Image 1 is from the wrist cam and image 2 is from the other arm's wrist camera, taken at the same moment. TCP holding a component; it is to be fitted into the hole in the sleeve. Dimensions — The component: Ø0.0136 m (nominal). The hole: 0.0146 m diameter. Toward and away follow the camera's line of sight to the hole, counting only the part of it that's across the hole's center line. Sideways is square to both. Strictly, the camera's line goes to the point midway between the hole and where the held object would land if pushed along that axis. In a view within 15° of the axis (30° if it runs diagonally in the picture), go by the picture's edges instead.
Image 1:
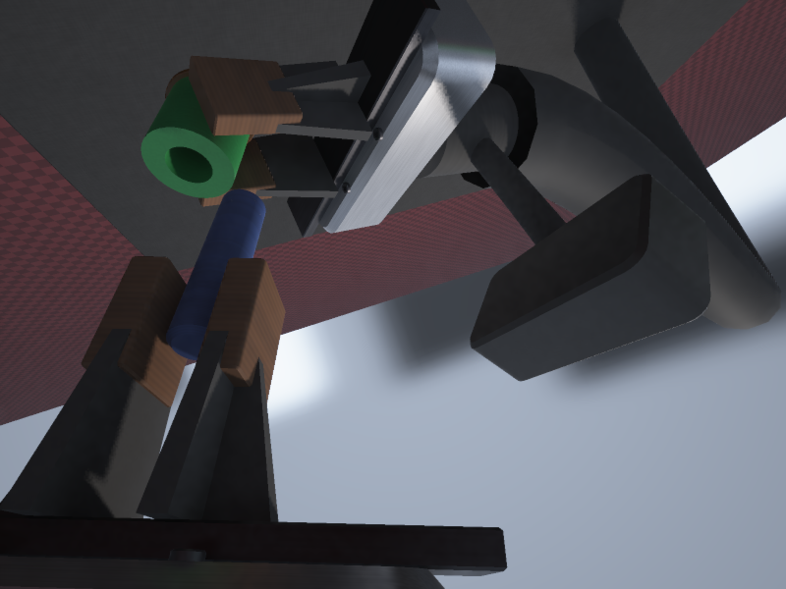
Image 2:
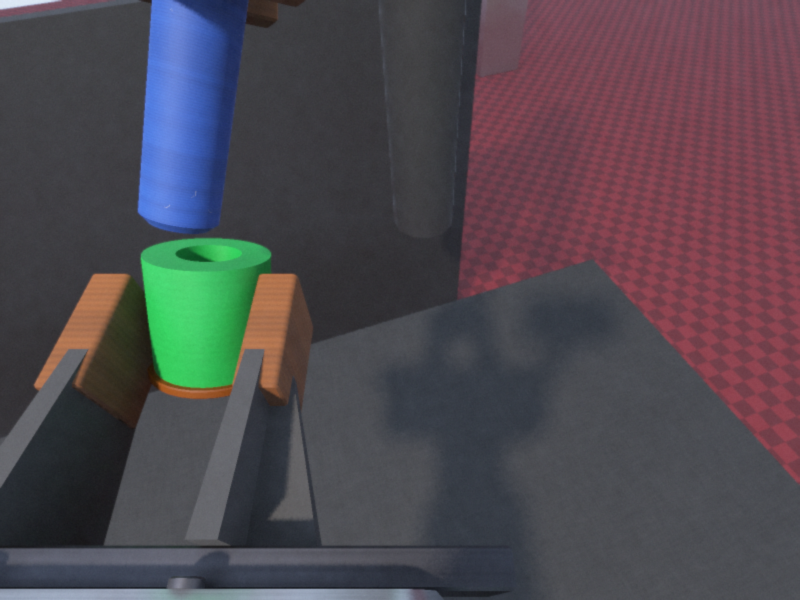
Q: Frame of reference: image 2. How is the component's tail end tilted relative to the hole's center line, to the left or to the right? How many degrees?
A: 9° right
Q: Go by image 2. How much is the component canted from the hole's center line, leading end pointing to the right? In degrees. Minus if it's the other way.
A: -9
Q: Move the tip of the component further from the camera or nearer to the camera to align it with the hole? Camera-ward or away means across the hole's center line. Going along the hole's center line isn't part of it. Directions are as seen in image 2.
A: Further
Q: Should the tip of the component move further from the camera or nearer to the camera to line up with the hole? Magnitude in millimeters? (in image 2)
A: 19.1 mm further
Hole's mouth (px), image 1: (189, 165)
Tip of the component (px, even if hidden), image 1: (244, 204)
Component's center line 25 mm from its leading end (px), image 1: (226, 256)
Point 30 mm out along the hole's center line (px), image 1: (158, 234)
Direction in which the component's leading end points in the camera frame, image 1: [-0.03, -0.73, 0.68]
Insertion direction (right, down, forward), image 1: [0.02, -0.83, 0.56]
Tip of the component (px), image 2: (179, 224)
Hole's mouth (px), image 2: (209, 253)
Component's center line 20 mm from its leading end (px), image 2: (190, 113)
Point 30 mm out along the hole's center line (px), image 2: (201, 117)
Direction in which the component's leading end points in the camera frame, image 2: [-0.26, 0.91, 0.33]
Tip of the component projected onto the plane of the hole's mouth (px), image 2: (184, 280)
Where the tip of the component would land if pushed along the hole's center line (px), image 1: (251, 181)
